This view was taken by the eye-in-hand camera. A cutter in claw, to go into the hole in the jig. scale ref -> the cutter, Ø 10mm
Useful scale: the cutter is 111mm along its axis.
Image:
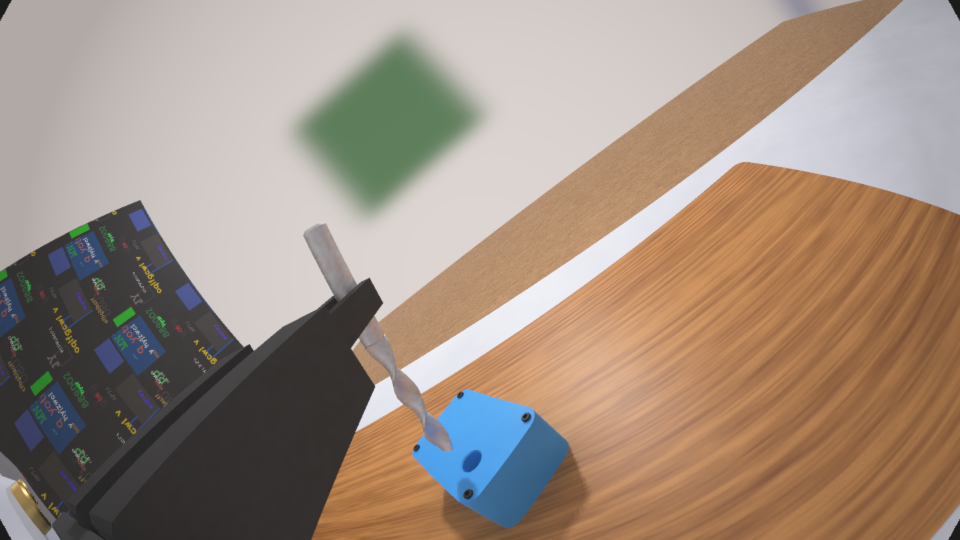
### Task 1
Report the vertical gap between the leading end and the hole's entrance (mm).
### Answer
12.8 mm
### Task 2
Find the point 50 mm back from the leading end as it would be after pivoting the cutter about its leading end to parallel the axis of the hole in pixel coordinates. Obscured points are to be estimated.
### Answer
(363, 378)
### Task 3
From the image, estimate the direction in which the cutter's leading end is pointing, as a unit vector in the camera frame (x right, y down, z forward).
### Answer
[0.42, 0.88, 0.23]
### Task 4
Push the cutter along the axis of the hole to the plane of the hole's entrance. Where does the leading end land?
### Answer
(464, 461)
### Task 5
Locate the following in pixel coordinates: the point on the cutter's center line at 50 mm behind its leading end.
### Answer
(388, 363)
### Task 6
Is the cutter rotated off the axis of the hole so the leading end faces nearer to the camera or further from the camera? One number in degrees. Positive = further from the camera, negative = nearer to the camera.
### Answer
9
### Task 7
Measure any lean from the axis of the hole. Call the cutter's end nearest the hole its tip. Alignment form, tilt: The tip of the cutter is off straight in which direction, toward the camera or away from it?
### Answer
The tip is off straight by 9° away from the camera.
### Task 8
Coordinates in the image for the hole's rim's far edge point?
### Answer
(465, 457)
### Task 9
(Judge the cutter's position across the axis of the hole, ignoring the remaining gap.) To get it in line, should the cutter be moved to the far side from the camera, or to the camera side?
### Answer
To the camera side, 4.5 mm.
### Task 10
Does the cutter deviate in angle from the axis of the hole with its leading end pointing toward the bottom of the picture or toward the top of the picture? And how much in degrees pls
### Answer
down, 13°
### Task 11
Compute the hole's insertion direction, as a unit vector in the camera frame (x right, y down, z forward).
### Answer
[0.65, 0.73, 0.21]
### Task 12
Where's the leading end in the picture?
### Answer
(445, 447)
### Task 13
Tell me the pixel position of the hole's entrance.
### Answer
(470, 461)
